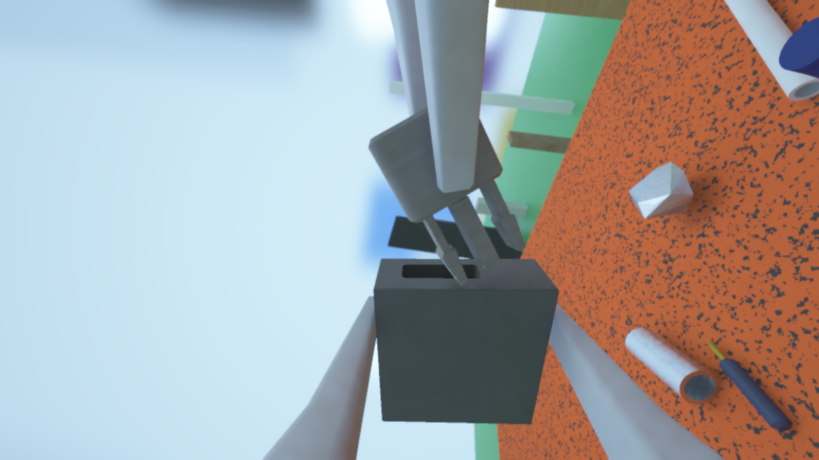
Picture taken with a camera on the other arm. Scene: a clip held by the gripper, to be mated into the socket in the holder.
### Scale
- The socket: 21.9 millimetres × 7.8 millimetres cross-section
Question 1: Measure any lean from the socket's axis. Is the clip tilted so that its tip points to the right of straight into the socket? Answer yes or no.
yes
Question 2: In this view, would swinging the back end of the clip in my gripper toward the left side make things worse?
Yes
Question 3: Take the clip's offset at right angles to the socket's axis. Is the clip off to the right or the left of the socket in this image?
The right
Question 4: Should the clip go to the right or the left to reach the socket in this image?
The left
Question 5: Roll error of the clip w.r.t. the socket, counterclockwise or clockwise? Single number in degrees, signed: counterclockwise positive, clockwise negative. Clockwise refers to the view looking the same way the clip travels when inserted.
14
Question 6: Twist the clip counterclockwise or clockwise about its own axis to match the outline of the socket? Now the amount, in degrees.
clockwise, 14°
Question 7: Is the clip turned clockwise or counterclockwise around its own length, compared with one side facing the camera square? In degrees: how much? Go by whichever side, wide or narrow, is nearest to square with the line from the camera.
counterclockwise, 14°
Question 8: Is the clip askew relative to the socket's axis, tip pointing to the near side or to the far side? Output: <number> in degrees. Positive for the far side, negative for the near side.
-1
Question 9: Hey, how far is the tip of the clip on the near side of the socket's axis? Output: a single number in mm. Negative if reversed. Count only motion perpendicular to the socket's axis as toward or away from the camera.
3.6
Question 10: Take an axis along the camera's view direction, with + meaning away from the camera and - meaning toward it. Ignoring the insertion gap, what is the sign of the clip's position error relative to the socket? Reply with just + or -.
-
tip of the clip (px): (488, 262)
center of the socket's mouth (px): (440, 271)
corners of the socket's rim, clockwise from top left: (402, 264), (476, 264), (481, 278), (401, 278)
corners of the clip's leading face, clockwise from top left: (453, 276), (512, 241), (526, 247), (461, 285)
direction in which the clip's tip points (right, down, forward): [0.48, 0.85, 0.23]
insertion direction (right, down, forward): [0.01, 0.93, 0.37]
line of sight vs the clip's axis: 64°
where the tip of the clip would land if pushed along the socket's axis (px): (486, 282)
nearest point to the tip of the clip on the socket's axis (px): (440, 252)
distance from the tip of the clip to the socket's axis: 13.2 mm
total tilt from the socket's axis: 29°
